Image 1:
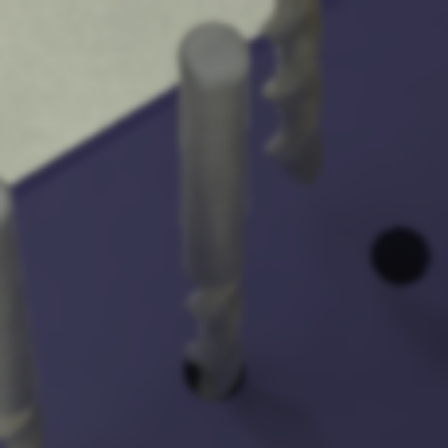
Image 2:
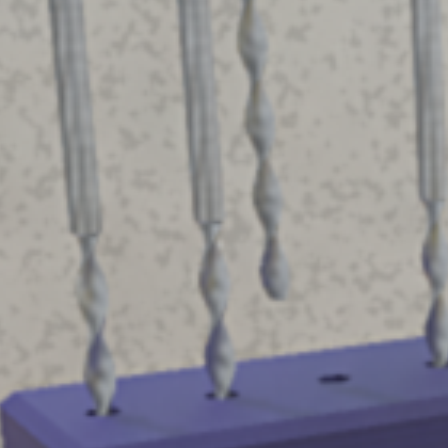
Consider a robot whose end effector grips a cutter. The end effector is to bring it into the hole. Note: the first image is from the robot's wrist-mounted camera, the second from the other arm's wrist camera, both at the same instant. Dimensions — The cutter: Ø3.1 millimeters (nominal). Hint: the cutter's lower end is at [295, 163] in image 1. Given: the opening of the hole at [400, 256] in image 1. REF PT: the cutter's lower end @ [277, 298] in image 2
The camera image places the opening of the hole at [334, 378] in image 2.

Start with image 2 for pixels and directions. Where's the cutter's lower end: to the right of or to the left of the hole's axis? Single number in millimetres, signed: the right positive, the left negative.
-5
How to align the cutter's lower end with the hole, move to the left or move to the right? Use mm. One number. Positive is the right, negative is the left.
5
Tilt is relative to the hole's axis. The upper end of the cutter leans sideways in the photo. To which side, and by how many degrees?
Left, 2°
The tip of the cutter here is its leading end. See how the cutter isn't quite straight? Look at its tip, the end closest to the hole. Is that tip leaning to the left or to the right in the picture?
Right
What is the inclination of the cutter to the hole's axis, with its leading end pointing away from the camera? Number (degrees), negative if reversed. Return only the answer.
0
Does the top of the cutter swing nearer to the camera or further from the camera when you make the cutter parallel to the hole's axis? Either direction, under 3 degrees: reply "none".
none
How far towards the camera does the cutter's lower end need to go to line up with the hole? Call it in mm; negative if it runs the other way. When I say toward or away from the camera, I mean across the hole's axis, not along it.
3
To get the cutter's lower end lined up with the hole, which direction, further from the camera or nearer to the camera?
nearer
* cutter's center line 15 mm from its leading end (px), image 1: [291, 50]
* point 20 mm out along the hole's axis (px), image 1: [420, 117]
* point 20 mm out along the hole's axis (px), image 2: [323, 187]
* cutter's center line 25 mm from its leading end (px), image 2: [253, 54]
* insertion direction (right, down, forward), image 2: [0.02, 0.96, 0.28]
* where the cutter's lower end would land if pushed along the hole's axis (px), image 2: [281, 374]
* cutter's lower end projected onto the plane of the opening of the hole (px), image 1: [292, 218]
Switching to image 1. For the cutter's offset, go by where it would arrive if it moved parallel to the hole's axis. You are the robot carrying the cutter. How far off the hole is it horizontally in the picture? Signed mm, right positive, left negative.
-6 mm
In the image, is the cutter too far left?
Yes
